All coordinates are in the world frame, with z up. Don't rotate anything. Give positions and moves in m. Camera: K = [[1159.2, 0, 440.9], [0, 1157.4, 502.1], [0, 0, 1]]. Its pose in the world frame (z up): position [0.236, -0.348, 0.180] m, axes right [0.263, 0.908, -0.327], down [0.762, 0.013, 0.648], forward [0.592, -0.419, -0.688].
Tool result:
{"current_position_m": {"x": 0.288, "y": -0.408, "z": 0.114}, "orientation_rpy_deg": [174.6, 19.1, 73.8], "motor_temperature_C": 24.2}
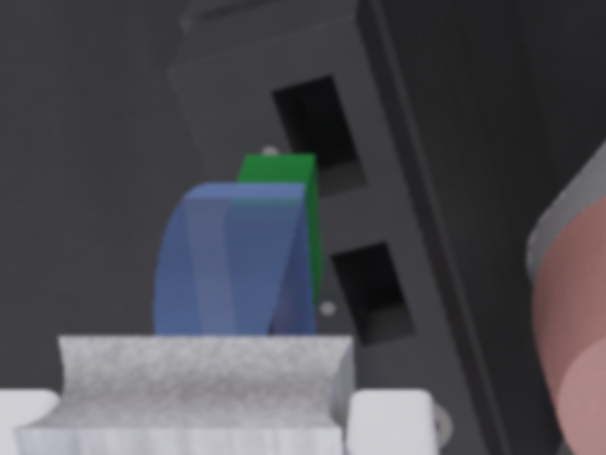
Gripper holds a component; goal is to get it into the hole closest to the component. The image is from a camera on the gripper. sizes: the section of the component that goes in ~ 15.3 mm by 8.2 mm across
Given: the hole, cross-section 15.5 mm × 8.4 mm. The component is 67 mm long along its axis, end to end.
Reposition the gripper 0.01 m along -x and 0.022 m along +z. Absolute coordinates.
{"x": 0.278, "y": -0.408, "z": 0.136}
